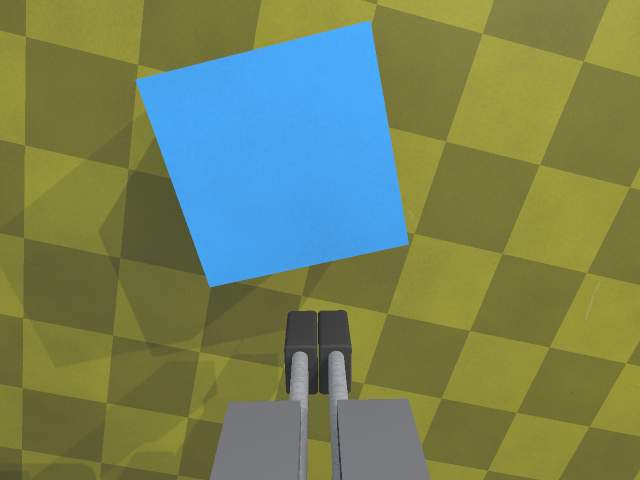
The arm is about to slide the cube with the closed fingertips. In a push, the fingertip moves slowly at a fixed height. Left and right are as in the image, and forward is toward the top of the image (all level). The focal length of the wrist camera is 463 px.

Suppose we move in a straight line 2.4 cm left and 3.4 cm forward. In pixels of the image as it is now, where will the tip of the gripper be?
[225, 219]

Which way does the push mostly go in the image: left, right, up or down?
up

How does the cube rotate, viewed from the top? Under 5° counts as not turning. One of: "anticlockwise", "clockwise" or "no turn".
clockwise
